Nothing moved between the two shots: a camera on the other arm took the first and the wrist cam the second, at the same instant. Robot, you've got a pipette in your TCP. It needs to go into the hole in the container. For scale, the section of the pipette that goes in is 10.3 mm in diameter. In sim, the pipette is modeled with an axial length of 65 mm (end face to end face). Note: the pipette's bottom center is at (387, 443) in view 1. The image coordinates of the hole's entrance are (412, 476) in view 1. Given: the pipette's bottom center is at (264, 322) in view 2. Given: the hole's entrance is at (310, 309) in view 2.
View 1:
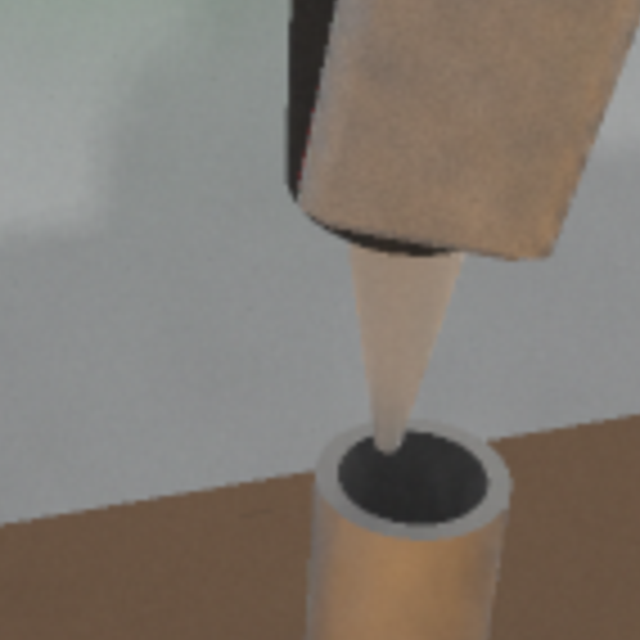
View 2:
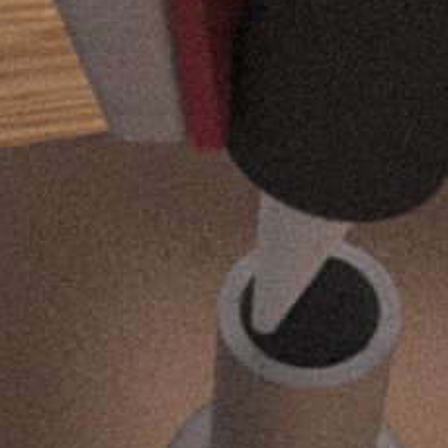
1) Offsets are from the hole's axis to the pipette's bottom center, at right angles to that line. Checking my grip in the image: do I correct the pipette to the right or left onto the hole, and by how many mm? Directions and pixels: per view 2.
Right, 3.7 mm
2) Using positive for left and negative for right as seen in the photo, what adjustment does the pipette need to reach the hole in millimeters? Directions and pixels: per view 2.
-3.7 mm
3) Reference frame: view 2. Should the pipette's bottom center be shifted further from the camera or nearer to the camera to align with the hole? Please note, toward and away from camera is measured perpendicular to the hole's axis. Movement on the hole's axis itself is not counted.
further
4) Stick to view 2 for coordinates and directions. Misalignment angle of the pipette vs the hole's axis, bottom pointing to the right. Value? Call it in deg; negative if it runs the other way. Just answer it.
-8
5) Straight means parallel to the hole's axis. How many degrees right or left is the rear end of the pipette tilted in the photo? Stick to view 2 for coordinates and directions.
8° right.
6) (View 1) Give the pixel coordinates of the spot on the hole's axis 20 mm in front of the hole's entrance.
(435, 265)
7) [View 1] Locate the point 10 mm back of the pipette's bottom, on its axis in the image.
(395, 356)
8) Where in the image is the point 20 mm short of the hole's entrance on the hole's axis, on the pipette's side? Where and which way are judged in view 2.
(328, 164)
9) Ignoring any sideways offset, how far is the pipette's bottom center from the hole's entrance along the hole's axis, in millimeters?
0.3 mm
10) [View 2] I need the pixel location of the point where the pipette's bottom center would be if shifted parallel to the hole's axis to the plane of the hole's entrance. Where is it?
(264, 324)
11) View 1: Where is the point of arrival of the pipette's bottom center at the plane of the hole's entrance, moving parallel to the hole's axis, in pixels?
(387, 446)
